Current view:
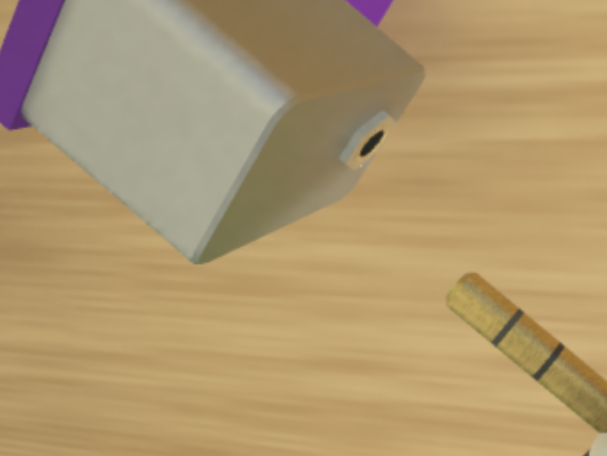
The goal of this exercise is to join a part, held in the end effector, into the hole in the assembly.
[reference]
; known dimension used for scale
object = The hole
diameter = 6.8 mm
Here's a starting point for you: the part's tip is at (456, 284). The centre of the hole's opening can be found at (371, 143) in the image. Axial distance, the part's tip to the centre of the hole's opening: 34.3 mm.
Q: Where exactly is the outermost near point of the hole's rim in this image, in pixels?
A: (368, 139)
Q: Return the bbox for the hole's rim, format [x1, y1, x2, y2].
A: [359, 130, 384, 156]
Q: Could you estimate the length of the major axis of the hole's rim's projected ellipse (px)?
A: 35
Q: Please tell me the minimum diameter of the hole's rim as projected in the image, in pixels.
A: 10
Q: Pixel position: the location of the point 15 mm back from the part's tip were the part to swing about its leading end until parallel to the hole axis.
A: (536, 353)
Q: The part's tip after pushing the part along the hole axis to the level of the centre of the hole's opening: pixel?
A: (274, 130)
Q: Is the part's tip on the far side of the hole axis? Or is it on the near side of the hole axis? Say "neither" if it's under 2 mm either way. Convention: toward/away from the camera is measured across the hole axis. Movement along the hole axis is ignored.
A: Near side
